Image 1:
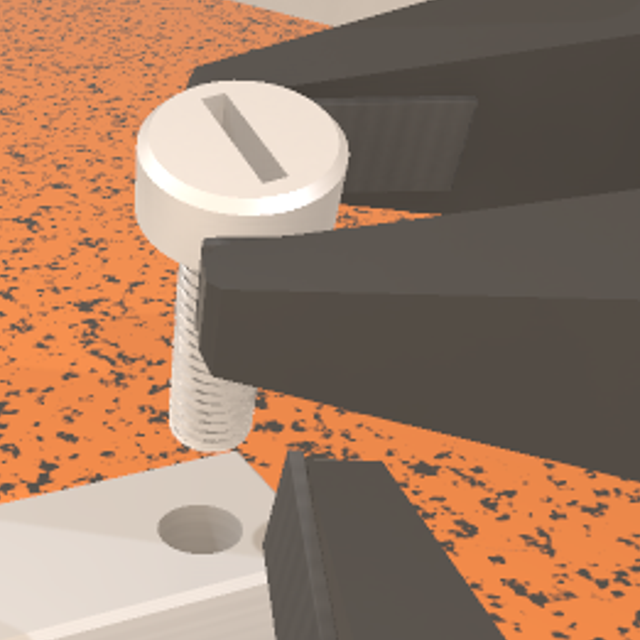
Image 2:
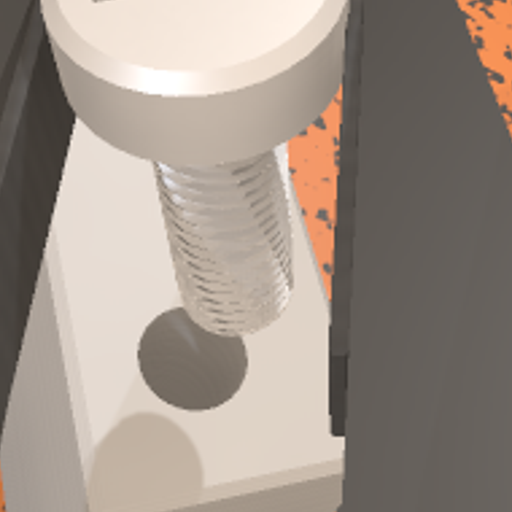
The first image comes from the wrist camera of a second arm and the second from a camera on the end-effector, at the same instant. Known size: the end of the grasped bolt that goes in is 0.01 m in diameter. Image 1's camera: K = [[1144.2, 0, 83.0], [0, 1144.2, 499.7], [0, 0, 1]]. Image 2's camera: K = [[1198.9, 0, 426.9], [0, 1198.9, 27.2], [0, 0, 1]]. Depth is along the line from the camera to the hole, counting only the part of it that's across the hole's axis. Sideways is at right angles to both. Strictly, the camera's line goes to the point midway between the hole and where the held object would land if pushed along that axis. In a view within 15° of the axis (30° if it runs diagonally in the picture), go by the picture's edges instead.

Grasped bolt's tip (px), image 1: (209, 422)
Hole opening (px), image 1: (200, 528)
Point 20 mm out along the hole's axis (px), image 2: (254, 252)
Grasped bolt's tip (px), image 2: (237, 286)
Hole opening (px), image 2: (193, 357)
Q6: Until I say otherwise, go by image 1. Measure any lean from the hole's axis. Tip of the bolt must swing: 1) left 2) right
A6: 2
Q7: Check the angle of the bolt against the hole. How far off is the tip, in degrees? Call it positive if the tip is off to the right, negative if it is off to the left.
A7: -3°
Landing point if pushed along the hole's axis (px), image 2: (192, 363)
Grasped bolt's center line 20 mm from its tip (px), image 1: (224, 296)
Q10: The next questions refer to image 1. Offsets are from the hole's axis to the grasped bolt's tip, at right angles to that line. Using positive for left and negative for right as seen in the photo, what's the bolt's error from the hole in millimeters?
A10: -0.7 mm
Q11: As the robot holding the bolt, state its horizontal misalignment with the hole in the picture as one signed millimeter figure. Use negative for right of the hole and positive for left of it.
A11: -0.7 mm
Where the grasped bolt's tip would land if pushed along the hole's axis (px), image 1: (205, 528)
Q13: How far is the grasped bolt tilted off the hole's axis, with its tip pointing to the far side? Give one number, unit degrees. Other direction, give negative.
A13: 20
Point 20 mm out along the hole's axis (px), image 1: (204, 386)
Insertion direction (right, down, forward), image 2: [-0.39, 0.62, 0.68]
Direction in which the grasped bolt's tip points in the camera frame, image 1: [0.01, 0.59, 0.81]
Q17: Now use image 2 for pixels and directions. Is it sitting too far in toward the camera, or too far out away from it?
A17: Too far in toward the camera
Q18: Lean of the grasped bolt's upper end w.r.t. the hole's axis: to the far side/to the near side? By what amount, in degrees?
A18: 8 degrees to the near side
